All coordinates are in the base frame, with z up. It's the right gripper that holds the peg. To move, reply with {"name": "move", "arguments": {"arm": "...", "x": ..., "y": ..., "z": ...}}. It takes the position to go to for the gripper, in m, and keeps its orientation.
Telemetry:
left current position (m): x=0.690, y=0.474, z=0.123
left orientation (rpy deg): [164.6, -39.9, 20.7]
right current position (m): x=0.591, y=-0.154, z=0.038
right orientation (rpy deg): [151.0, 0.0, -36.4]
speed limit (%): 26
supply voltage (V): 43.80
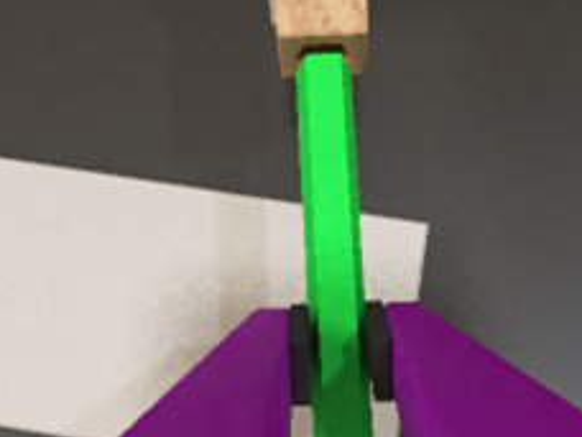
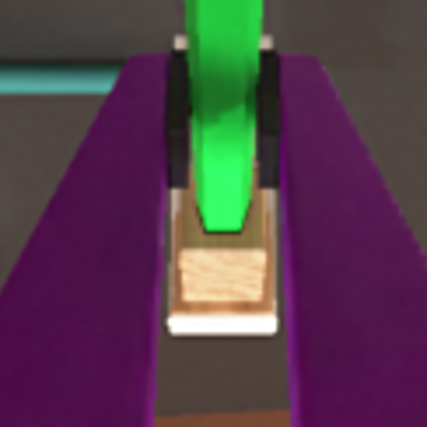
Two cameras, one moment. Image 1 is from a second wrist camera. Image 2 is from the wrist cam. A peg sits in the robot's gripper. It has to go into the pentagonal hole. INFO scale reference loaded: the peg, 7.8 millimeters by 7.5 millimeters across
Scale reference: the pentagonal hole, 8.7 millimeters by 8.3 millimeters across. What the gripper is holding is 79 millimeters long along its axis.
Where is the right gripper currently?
x=0.591, y=-0.154, z=0.038
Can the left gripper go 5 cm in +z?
{"name": "move", "arguments": {"arm": "left", "x": 0.690, "y": 0.474, "z": 0.173}}
